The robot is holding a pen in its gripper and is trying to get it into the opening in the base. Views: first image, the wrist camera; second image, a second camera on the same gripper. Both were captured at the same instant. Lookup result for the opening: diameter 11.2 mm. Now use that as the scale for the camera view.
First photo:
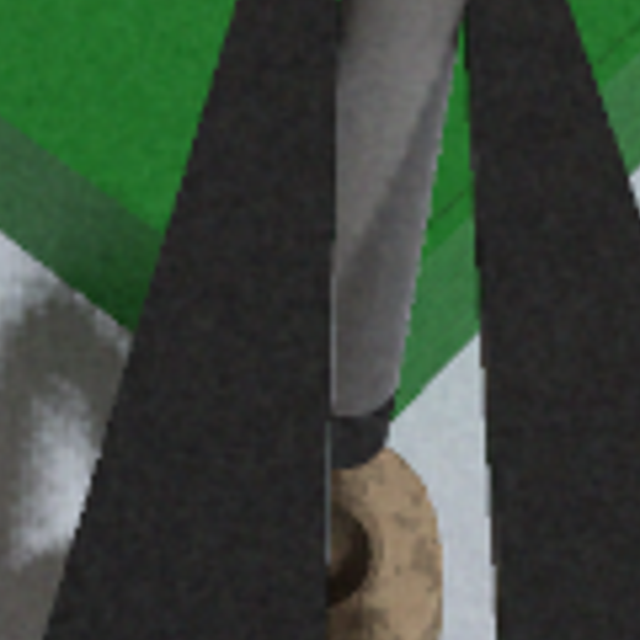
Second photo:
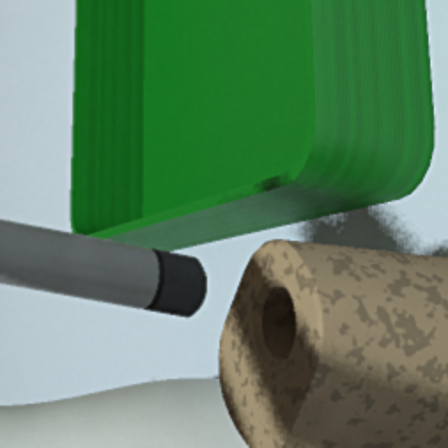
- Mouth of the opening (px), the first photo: [311, 547]
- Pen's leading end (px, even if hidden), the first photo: [336, 429]
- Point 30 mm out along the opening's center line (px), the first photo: [306, 338]
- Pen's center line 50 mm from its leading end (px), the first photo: [398, 30]
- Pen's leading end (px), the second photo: [194, 287]
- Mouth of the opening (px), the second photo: [273, 322]
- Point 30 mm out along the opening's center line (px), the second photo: [89, 303]
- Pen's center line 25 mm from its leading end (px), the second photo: [45, 259]
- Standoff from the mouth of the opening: 12.8 mm
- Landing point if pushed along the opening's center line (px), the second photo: [271, 295]
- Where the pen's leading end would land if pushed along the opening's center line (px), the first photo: [337, 514]
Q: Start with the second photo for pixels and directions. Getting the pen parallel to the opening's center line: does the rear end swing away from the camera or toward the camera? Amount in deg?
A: Away, 4 deg
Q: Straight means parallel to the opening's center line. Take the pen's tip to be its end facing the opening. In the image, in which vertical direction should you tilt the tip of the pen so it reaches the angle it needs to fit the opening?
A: Up
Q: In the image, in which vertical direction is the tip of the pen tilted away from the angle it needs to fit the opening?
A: Down
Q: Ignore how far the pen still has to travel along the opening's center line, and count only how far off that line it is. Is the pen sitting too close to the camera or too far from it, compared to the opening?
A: Too far
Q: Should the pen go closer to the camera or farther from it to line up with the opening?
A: Closer
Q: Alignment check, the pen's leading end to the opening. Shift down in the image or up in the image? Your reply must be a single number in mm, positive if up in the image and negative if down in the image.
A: -4.0
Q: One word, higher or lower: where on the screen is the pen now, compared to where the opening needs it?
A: higher
